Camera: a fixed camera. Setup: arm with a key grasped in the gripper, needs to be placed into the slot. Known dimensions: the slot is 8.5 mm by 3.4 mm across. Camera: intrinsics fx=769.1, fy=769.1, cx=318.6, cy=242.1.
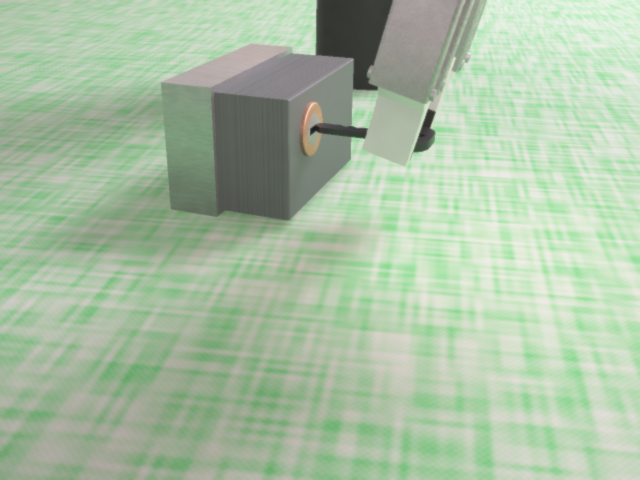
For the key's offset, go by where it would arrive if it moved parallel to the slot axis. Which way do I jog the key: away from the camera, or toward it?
toward
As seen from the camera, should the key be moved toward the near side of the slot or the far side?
near
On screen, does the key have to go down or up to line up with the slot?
Down
